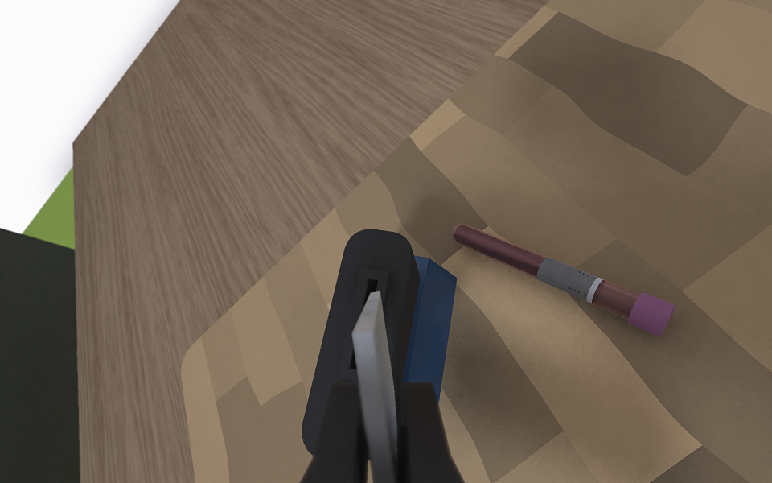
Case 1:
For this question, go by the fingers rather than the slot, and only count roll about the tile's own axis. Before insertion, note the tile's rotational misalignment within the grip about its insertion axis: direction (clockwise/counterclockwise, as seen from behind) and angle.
Counterclockwise, 8°
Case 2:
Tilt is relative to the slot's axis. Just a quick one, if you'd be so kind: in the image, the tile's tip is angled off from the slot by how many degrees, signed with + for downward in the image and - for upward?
-16°
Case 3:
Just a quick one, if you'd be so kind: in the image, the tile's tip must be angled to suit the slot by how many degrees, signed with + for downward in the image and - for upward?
+16°
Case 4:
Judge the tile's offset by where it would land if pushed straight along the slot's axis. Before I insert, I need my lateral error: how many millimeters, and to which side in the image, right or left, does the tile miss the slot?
6.9 mm, right
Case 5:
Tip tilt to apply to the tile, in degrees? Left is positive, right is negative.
-8°
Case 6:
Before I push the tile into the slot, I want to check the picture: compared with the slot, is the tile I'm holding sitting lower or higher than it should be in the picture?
lower
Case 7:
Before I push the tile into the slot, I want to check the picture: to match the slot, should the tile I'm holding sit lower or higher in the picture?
higher
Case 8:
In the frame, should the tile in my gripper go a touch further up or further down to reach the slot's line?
up
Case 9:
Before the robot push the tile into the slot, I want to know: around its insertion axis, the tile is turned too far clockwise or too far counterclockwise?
Too far counterclockwise
